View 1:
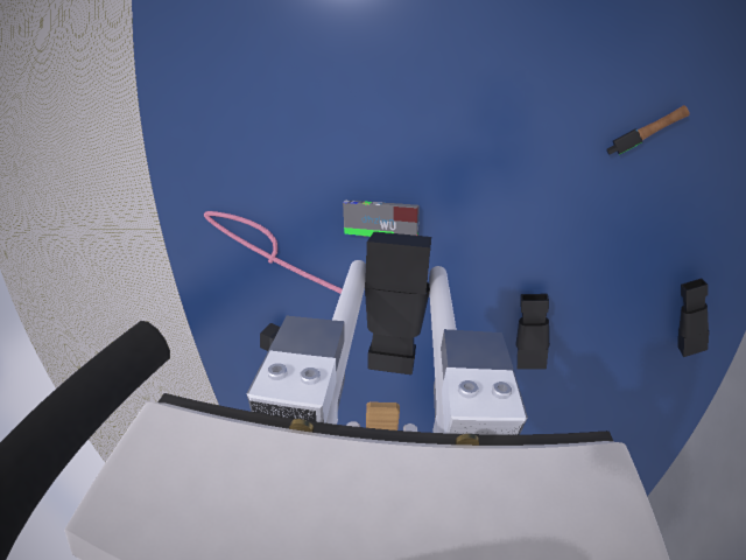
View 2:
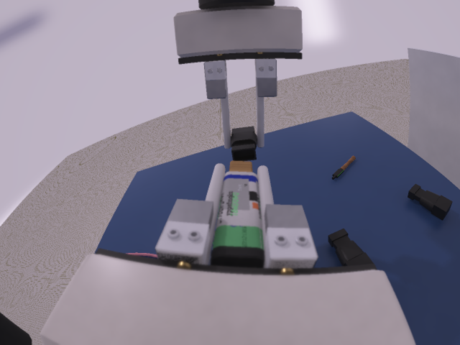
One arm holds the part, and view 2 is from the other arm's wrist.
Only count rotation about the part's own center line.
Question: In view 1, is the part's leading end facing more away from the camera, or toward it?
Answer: Away
